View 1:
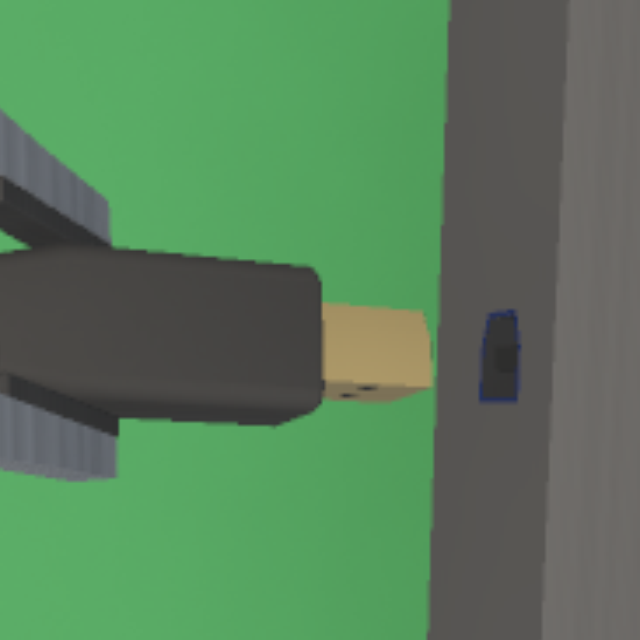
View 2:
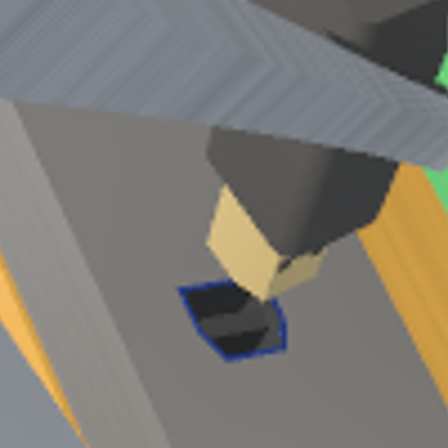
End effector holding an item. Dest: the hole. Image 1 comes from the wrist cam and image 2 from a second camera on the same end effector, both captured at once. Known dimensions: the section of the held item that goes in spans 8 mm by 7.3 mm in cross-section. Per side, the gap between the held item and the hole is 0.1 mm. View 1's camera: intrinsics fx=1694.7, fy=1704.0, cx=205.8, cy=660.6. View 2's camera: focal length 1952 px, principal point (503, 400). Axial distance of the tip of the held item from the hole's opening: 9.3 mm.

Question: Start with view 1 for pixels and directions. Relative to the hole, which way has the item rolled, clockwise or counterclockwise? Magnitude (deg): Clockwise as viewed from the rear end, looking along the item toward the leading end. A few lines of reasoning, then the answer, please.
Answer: Across its leading end, its midline runs from (408, 318) to (411, 395)
Matched to the hole, that would run from (412, 317) to (407, 396)
So it's rolled about 10° counterclockwise
So: Counterclockwise, 10 deg

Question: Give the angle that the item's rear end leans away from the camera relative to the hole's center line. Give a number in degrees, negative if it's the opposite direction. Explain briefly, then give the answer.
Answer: If it were straight, the item would be seen about 70° from end-on
It's seen about 59° from end-on
Its rear end leans 70 - 59 = 11° closer to the camera, so its leading end points farther from the camera
So: -11

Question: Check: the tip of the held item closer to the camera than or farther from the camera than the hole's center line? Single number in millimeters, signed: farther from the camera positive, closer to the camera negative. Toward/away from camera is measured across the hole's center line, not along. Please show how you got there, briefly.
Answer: View 1: leading end at (410, 357), hole at (500, 357)
View 2: leading end at (266, 258), hole at (238, 318)
Let g be the gap along the axis, d the offset away from view 1's camera, and s the offset downward in view 1
s ≈ 0.2 mm
In view 1 it looks 8.3 mm out along the axis: 0.92 g + 0.39 d = 8.3
In view 2 it looks -0.5 mm across the axis (right is positive): 0.7 d - 0.72 s = -0.5
Solving: g = 9.2 mm, d = -0.5 mm
So: -0.5

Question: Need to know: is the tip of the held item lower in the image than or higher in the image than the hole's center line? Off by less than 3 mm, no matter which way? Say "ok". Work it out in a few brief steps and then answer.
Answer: Leading end at (410, 357), hole at (500, 357)
Gap along the axis ≈ 9.3 mm
Pushed straight in, it lands at (502, 359)
Its miss has a component of 2.3 px down in the image
Scale that way ≈ 10.7 px/mm
Offset = 2.3 / 10.7 = 0.2 mm
So: ok

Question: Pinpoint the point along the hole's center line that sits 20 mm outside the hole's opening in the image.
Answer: (299, 351)

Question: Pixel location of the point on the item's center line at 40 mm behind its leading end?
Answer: (2, 326)

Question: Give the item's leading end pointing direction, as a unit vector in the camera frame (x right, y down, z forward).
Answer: [0.91, -0.01, 0.42]

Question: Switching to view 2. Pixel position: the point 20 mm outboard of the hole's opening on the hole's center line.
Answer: (315, 187)

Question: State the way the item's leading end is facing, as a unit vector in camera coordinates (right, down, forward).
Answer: [-0.28, 0.46, 0.84]

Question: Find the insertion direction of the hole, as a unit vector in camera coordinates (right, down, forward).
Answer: [-0.43, 0.53, 0.73]

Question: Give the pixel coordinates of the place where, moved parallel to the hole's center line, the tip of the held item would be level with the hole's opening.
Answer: (232, 317)

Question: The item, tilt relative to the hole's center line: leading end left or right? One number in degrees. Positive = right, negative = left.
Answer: 6

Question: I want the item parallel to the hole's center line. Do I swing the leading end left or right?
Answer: Left
